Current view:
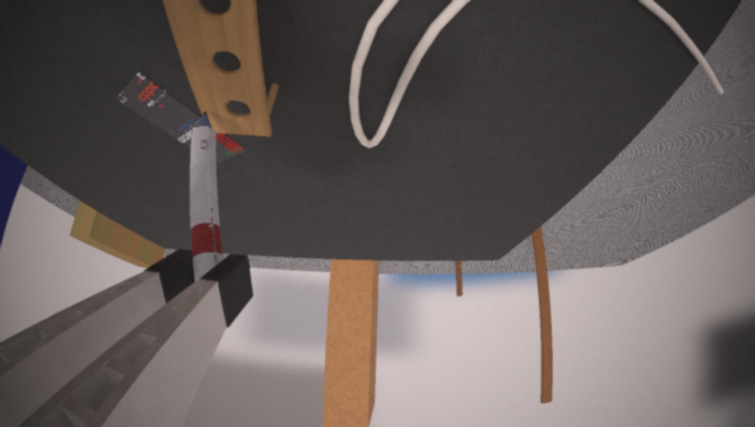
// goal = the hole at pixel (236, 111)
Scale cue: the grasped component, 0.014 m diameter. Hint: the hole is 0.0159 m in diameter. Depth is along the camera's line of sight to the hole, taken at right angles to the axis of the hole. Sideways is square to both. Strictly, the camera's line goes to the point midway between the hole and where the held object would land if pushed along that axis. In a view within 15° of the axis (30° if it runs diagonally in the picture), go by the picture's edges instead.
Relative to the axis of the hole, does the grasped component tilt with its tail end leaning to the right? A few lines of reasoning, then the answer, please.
Leading end at (205, 111)
50 mm back along its center line: (203, 181)
If it were straight, that would be at (177, 186)
The difference has a component of 23.5 px to the right
At about 1.86 px/mm, that's 23.5 / 1.86 = 12.6 mm
Its tail end leans asin(12.6 / 50) = 15° that way, so its leading end points to the left
Answer: yes
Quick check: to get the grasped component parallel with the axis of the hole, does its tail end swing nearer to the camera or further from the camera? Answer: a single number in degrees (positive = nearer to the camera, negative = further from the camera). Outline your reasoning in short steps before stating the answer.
If it were straight, the grasped component would be seen about 55° from end-on
It's seen about 43° from end-on
Its tail end leans 55 - 43 = 12° nearer to the camera, so its leading end points further from the camera
Answer: -12
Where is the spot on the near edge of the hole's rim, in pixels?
(240, 103)
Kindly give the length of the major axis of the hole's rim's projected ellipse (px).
26 px
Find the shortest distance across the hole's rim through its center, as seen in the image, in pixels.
16 px
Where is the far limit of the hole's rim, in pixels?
(233, 118)
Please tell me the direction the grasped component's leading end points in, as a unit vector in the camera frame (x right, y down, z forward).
[-0.30, -0.88, 0.37]
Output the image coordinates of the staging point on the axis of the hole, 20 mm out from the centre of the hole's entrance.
(227, 138)
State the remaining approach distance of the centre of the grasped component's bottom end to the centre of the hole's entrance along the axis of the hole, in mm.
2.5 mm
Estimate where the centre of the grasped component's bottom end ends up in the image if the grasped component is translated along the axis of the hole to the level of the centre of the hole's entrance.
(206, 108)
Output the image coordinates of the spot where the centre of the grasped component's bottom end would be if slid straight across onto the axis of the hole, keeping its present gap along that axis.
(235, 114)
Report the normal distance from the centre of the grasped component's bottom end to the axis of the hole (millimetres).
20.0 mm
